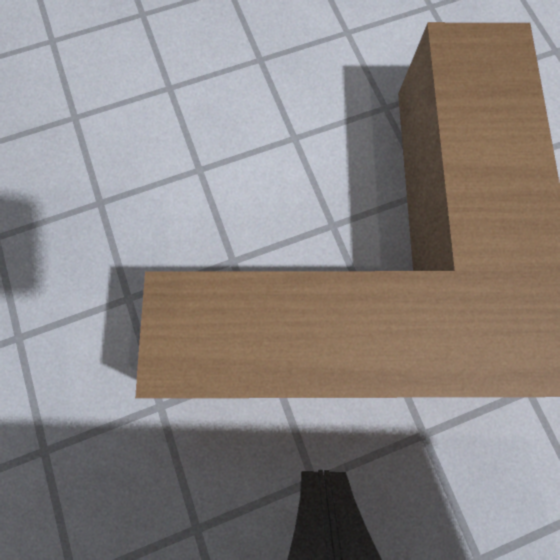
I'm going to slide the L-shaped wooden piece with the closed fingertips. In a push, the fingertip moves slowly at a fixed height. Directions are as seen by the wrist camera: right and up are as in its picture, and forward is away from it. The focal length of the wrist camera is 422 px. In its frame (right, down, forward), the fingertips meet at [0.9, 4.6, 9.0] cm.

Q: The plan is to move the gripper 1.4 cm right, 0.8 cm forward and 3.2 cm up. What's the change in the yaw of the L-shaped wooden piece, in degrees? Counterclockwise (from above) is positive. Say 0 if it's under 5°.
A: 0

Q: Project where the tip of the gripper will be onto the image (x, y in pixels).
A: [378, 341]

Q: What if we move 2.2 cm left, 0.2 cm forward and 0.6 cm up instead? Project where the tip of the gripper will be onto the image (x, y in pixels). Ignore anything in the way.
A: [221, 463]
